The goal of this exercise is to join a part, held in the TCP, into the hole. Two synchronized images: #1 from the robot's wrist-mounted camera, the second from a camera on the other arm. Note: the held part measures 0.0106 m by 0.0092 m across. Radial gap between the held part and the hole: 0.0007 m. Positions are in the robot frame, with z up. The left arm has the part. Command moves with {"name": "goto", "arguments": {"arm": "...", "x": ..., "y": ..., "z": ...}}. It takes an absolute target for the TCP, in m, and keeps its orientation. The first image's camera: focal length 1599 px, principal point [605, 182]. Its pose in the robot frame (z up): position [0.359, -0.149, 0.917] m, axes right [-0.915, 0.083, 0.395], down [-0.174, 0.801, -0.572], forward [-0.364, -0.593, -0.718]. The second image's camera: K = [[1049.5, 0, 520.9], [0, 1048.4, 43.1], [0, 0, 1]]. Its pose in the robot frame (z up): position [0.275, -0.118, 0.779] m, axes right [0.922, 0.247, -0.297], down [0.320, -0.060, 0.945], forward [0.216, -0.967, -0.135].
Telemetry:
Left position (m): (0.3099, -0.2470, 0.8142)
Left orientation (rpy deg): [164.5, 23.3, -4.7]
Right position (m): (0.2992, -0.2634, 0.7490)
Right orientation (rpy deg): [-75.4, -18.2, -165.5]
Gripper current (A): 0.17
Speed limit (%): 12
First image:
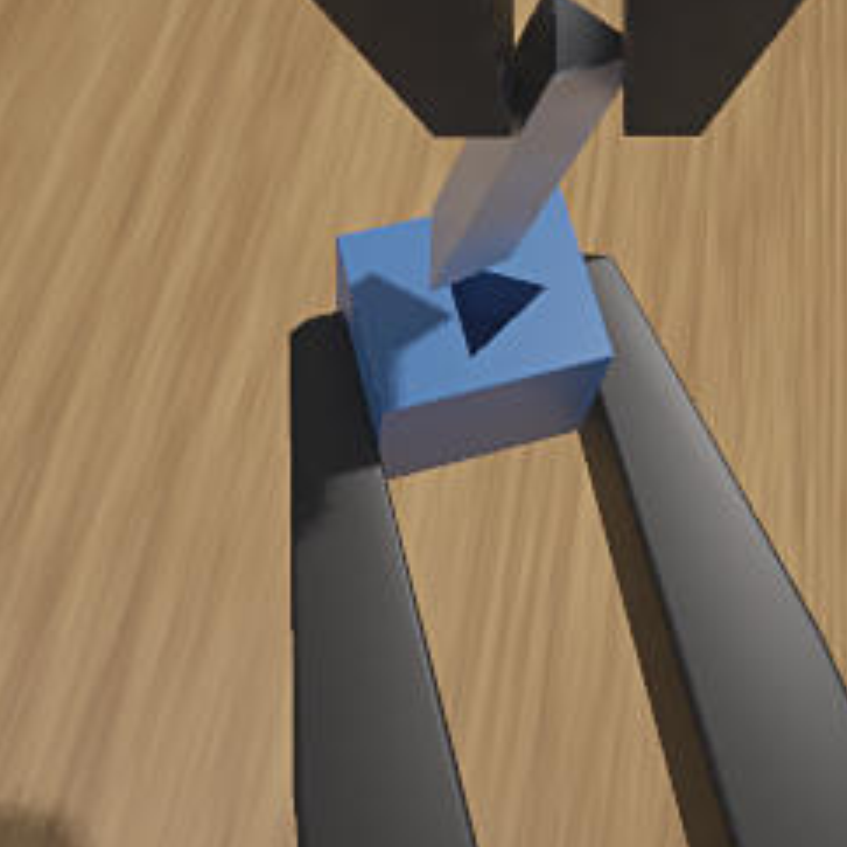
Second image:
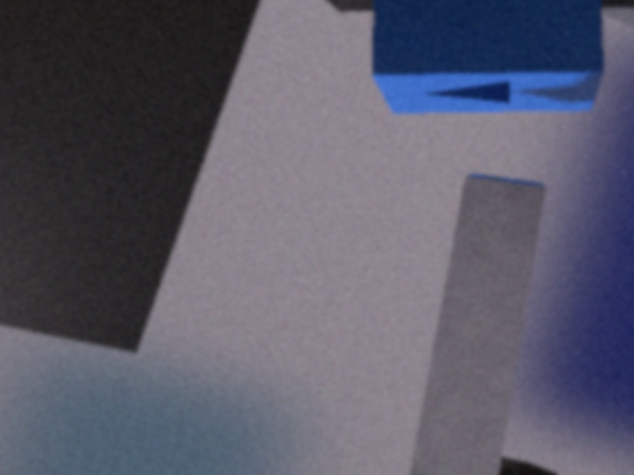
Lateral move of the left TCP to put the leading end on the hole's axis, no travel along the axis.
{"name": "goto", "arguments": {"arm": "left", "x": 0.3057, "y": -0.2457, "z": 0.8151}}
